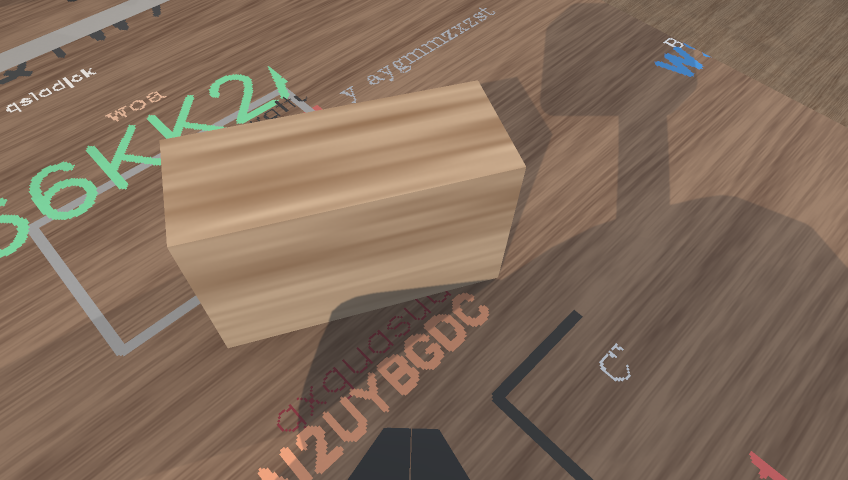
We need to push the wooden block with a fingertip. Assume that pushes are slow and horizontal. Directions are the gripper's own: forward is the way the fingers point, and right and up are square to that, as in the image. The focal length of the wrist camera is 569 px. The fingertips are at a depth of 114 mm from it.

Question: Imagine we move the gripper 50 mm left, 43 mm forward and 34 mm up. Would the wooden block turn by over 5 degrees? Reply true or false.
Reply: true

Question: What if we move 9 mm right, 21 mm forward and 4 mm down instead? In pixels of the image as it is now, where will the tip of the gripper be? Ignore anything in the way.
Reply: (448, 397)
